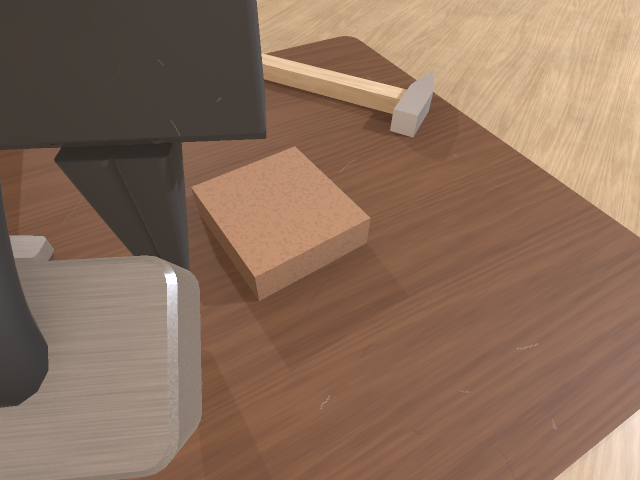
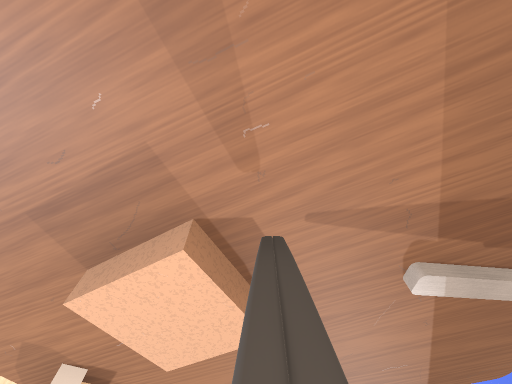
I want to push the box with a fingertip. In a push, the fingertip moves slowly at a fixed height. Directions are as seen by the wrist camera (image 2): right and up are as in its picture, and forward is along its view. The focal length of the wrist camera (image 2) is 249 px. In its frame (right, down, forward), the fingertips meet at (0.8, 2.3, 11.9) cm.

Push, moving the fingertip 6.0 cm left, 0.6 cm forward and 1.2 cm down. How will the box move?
It slides, and turns counterclockwise by about 25° (seen from above).

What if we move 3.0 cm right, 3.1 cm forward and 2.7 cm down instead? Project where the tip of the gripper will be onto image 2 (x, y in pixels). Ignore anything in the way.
(318, 274)

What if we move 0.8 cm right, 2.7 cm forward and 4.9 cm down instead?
(282, 314)

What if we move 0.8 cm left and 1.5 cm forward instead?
(254, 233)
